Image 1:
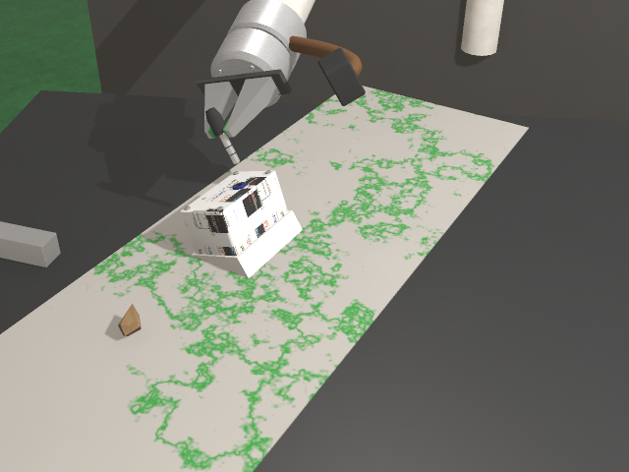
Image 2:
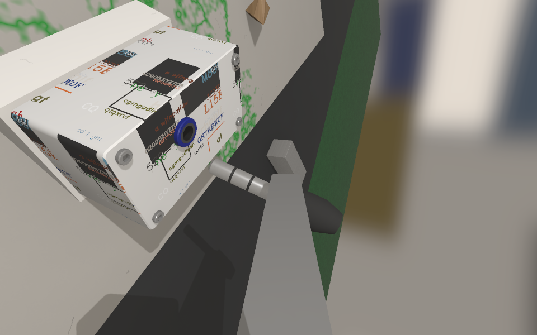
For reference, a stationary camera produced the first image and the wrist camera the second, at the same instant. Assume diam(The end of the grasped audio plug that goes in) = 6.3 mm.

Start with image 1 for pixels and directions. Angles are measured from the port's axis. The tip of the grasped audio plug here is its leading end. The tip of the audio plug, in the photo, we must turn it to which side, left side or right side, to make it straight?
left
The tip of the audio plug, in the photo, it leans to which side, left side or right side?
right
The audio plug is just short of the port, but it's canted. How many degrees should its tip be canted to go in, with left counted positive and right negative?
+9°
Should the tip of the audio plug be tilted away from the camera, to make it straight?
Yes
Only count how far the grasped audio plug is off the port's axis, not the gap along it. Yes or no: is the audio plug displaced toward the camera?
No
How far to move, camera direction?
8 mm toward the camera.
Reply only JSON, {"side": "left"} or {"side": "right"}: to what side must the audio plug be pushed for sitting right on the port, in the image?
{"side": "left"}
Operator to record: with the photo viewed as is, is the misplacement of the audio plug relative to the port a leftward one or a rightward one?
Rightward
